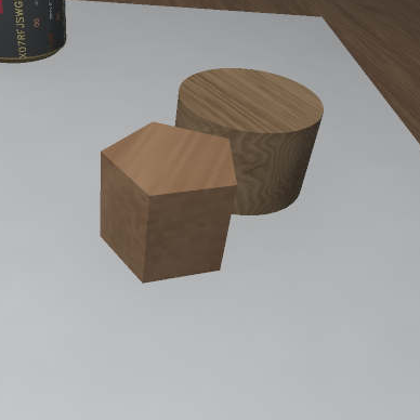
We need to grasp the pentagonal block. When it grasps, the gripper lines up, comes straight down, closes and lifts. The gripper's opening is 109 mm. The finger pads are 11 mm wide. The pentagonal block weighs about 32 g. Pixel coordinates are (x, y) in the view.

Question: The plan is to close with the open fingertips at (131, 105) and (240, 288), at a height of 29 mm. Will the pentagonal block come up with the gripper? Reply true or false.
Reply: true
